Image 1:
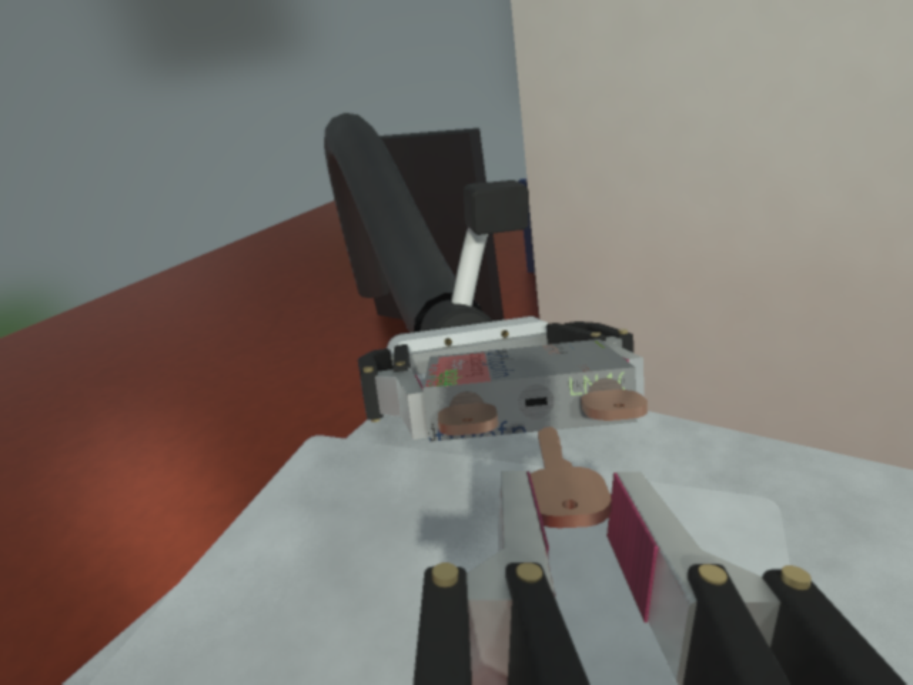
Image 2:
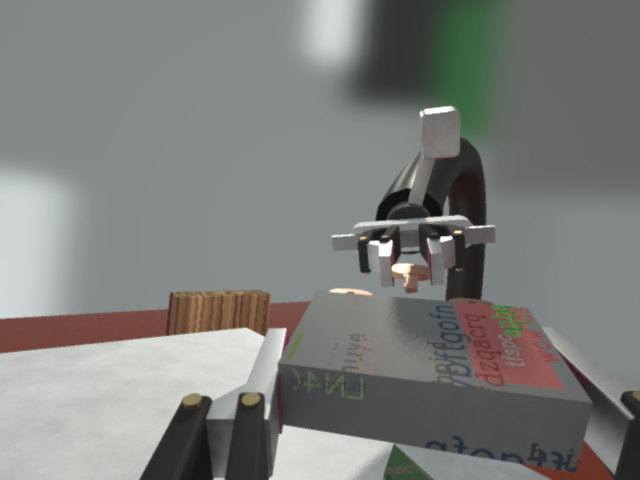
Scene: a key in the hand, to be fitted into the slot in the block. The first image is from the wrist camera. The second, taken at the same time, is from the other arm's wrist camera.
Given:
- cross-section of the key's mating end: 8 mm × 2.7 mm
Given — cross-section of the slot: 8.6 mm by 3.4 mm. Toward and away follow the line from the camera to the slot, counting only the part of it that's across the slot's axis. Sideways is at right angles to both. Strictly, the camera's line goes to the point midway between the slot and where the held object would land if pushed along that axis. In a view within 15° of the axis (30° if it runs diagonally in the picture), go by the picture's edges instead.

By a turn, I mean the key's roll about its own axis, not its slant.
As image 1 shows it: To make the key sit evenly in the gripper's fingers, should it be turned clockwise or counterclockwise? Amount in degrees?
clockwise, 6 degrees
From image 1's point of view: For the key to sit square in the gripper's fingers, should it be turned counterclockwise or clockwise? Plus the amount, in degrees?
clockwise, 6 degrees
